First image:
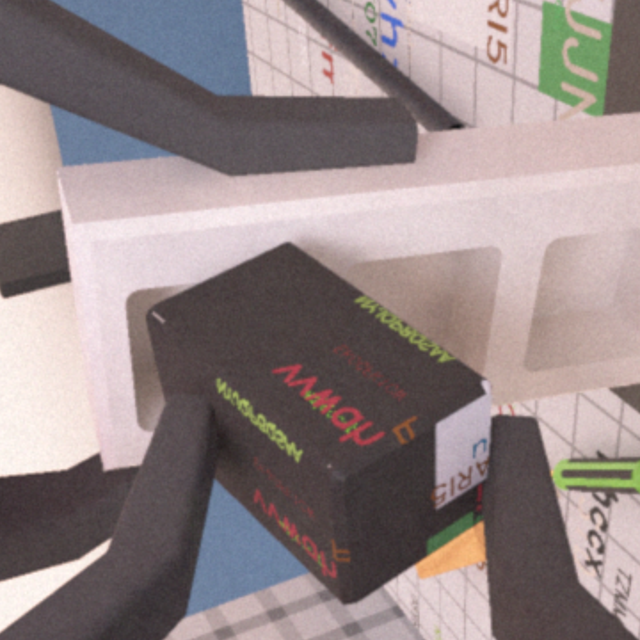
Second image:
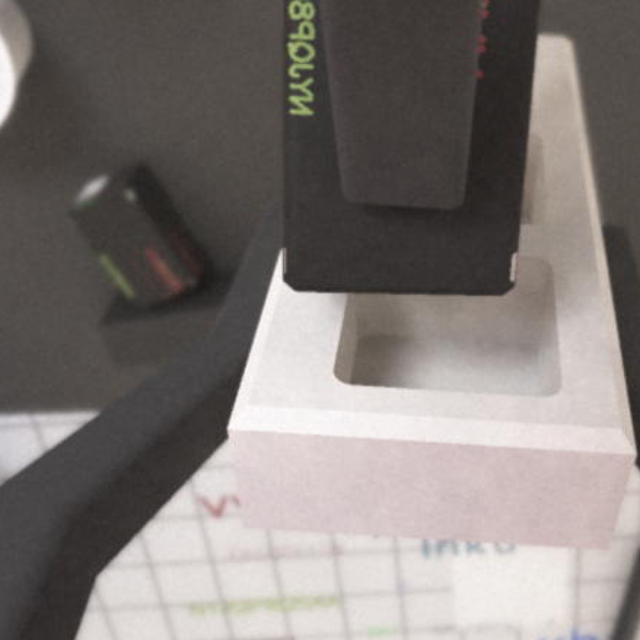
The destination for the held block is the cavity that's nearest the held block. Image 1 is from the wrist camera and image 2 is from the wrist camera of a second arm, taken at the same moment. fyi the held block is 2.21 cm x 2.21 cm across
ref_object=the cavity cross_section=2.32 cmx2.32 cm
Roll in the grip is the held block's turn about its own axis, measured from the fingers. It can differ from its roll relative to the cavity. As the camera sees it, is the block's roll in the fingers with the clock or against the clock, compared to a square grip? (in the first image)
against the clock

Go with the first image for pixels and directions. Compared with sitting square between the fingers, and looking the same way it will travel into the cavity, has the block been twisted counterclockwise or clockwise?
counterclockwise

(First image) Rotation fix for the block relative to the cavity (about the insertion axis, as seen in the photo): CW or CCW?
CW

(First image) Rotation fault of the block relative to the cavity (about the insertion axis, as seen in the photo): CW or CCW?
CCW

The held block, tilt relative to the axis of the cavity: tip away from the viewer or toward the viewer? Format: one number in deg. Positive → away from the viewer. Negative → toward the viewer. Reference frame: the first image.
-6

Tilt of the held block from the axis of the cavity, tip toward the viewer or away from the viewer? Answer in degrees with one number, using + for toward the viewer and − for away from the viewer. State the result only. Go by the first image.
6

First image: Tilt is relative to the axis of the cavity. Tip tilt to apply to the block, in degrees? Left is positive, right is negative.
-19°

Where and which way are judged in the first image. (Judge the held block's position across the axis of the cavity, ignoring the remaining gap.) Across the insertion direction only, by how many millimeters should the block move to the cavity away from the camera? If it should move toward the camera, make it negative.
+5.9 mm

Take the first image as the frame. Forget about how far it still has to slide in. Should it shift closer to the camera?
No
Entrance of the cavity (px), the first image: [216, 354]
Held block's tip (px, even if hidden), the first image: [228, 340]
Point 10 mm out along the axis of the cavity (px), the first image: [232, 396]
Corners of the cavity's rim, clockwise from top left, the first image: [123, 291], [298, 269], [296, 409], [138, 433]
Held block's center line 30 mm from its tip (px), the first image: [375, 463]
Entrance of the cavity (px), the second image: [451, 314]
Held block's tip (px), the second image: [394, 261]
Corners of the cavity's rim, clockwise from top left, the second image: [357, 244], [551, 257], [563, 398], [330, 383]
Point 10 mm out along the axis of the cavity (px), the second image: [456, 241]
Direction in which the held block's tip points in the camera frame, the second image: [-0.07, 0.94, 0.34]
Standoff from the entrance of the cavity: 6.4 mm
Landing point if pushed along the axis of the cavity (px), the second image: [393, 308]
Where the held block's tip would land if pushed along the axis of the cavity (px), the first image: [217, 314]

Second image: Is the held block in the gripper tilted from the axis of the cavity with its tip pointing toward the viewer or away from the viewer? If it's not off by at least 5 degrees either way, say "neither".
Toward

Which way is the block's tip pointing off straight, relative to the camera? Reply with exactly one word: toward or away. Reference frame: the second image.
toward
